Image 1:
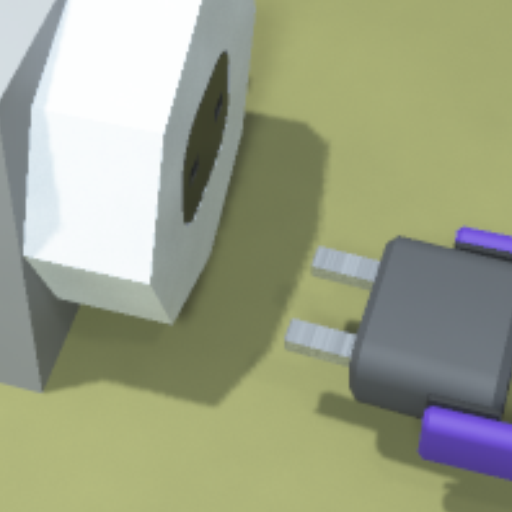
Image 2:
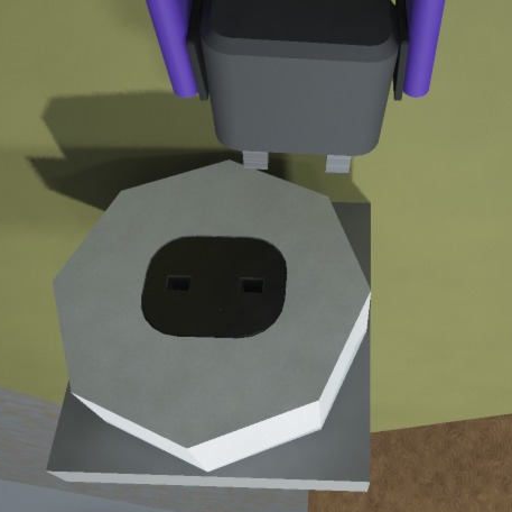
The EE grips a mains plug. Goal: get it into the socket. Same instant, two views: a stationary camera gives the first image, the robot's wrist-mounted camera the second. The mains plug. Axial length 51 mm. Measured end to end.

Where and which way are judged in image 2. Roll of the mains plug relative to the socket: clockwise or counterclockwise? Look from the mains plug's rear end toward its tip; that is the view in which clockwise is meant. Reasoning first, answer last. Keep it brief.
Across its tip, its midline runs from [244, 163] to [348, 168]
Matched to the socket, that would run from [244, 162] to [348, 169]
So it's rolled about 2° counterclockwise
So: Counterclockwise
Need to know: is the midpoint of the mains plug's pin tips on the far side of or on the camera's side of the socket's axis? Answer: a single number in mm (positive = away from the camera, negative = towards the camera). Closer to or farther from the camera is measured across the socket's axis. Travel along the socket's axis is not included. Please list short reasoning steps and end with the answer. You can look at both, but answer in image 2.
Image 2: tip at [296, 165], socket at [214, 284]
Image 1: tip at [301, 296], socket at [207, 136]
Let g be the gap along the axis, d the offset away from image 2's camera, and s the offset to the right in image 2
s ≈ 29.7 mm
In image 2 it looks 22.9 mm out along the axis: 0.49 g + 0.86 d - 0.14 s = 22.9
In image 1 it looks 29.4 mm out along the axis: 0.98 g + 0.17 d - 0.09 s = 29.4
Solving: g = 30.3 mm, d = 14.2 mm
So: 14.2
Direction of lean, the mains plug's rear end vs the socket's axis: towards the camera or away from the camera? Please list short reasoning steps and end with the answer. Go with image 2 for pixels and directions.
If it were straight, the mains plug would be seen about 39° from end-on
It's seen about 36° from end-on
Its rear end leans 39 - 36 = 3° towards the camera, so its tip points away from the camera
So: Towards
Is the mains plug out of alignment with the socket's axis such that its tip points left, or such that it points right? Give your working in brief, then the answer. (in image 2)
Tip at [296, 165]
50 mm back along its center line: [301, 17]
If it were straight, that would be at [283, 9]
The difference has a component of 15.0 px right
At about 4.92 px/mm, that's 15.0 / 4.92 = 3.0 mm
Its rear end leans asin(3.0 / 50) = 3° that way, so its tip points left
So: Left
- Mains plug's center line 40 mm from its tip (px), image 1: [467, 339]
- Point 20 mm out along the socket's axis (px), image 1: [286, 152]
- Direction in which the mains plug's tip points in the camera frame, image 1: [-0.94, -0.18, 0.30]
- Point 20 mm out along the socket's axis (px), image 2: [202, 249]
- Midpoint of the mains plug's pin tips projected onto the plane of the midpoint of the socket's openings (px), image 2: [301, 226]
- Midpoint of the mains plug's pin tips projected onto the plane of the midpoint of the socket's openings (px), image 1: [180, 269]
